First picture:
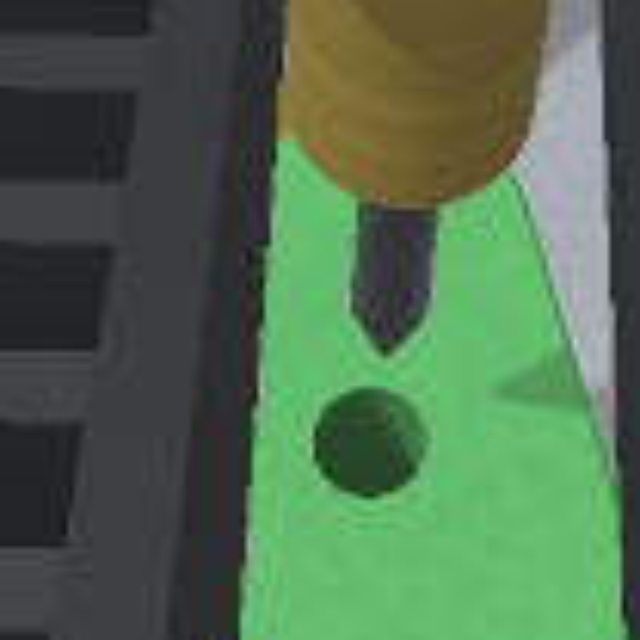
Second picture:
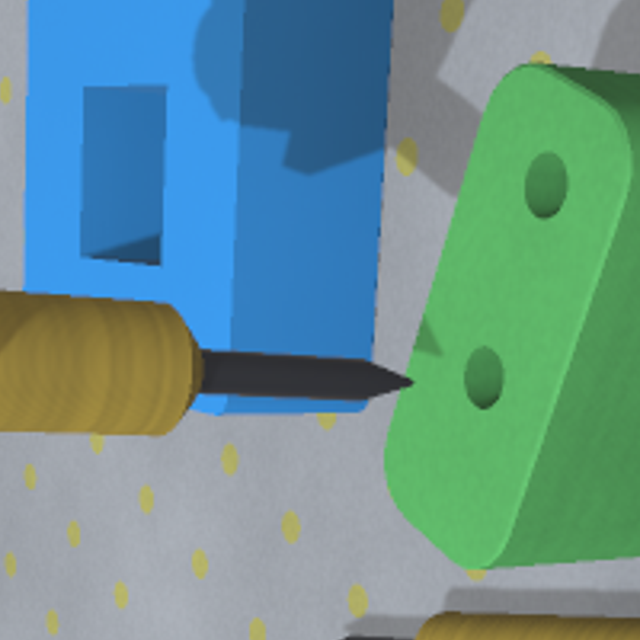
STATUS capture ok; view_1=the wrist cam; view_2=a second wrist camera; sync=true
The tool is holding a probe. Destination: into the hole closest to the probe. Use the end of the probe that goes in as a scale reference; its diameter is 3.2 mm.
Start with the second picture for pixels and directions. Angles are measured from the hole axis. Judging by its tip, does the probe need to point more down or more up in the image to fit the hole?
up
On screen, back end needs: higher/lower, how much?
Lower, 3°
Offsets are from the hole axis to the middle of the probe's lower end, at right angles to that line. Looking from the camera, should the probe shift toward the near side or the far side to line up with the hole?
Near side
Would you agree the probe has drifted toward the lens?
No
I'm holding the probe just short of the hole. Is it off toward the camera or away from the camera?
It's off away from the camera.
